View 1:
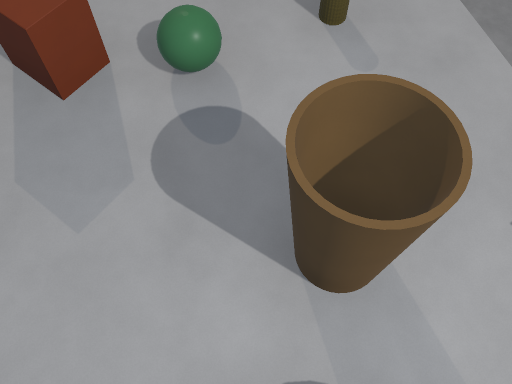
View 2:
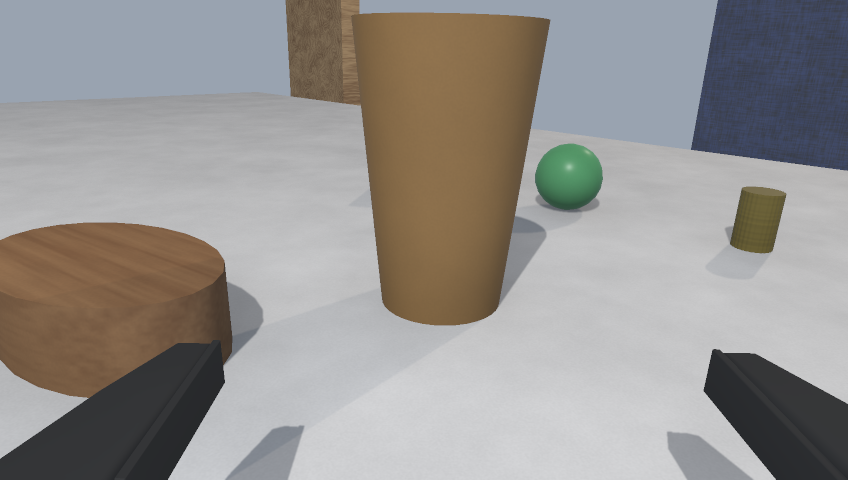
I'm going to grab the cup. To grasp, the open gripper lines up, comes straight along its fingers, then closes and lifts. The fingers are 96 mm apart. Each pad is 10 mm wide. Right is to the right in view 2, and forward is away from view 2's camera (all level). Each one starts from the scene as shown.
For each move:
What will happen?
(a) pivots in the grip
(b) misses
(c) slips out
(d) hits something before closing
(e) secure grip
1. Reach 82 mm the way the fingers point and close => b
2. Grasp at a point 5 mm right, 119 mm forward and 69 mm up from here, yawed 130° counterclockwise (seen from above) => e
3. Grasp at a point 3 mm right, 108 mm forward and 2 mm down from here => e
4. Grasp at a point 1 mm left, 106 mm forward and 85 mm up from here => b
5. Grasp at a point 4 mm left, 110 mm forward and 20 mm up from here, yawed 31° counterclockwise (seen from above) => e
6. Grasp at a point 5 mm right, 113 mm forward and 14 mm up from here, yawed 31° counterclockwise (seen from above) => e
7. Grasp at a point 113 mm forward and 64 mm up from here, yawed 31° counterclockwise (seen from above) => e
